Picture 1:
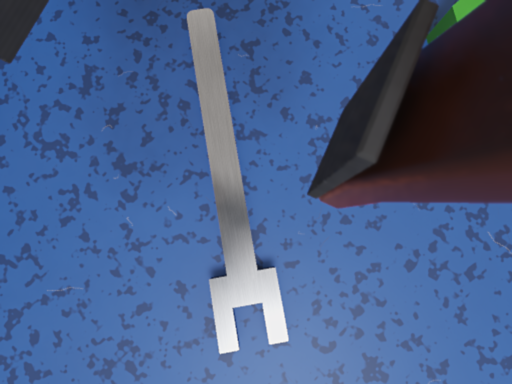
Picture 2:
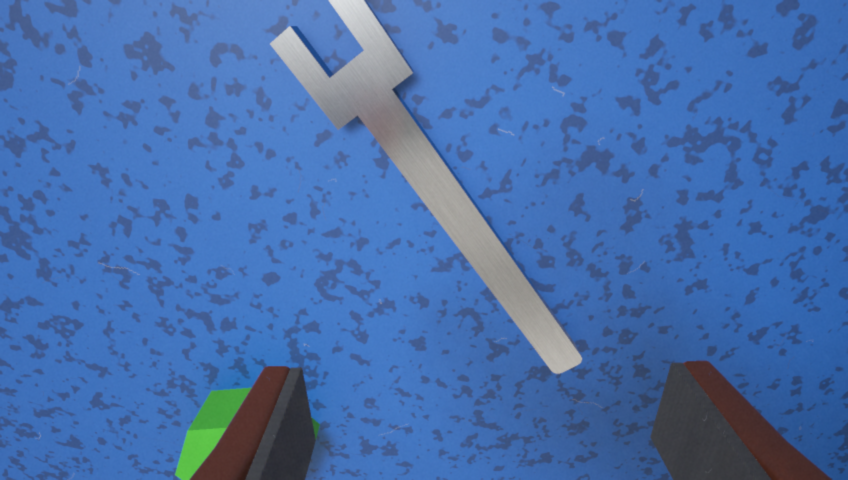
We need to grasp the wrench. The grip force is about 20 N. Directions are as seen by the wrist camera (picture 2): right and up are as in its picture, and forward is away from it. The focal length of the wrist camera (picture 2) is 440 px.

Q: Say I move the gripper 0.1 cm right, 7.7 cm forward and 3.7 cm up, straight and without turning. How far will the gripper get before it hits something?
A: All the way

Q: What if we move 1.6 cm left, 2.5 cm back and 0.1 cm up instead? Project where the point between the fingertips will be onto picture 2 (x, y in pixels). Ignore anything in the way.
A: (400, 454)

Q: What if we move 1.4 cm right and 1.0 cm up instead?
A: (549, 354)

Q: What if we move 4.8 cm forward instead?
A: (462, 346)

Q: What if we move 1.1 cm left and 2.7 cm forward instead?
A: (427, 365)

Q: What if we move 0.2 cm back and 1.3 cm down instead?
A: (484, 468)

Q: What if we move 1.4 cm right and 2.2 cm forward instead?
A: (523, 370)

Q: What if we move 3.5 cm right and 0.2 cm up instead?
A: (650, 395)
